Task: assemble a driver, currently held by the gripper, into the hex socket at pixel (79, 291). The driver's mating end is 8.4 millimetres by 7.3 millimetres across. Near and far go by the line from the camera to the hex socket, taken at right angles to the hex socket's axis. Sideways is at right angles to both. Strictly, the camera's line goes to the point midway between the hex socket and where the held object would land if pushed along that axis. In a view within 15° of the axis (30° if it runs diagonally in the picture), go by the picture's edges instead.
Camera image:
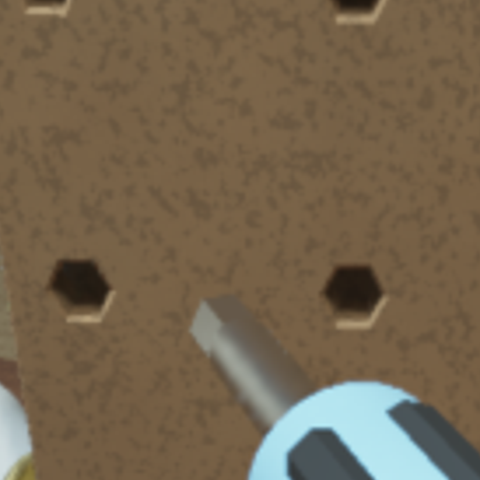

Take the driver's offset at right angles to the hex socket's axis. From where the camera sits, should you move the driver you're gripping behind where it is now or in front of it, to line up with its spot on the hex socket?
Behind
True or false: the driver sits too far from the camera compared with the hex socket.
False
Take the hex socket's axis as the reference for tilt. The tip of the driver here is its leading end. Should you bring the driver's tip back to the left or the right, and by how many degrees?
The right, 19°
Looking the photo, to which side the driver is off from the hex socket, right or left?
Right
